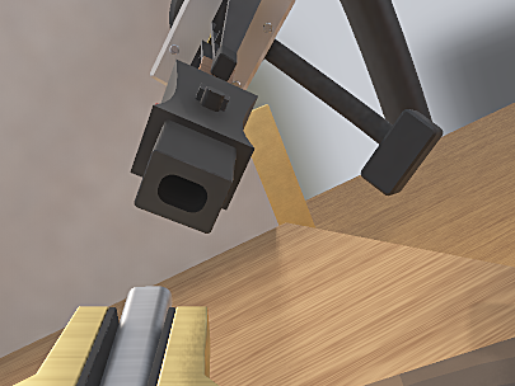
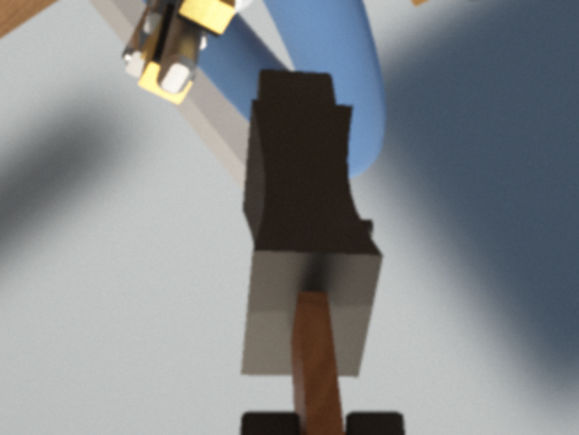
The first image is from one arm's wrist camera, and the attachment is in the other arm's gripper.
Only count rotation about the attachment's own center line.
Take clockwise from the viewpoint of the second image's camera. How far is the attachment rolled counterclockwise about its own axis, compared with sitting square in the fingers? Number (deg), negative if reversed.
-6

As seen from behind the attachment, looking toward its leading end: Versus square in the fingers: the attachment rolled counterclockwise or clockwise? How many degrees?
6 degrees clockwise

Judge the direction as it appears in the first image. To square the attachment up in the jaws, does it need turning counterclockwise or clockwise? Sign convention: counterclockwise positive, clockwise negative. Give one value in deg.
-6

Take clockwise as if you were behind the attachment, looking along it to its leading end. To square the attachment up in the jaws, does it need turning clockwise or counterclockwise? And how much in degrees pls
6 degrees counterclockwise
